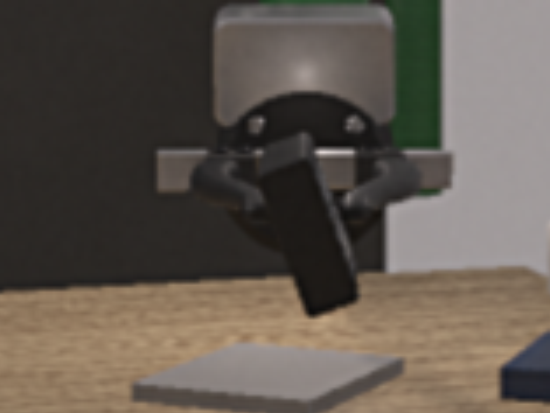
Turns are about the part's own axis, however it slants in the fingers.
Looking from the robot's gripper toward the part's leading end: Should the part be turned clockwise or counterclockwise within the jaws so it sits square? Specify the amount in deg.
19 degrees counterclockwise
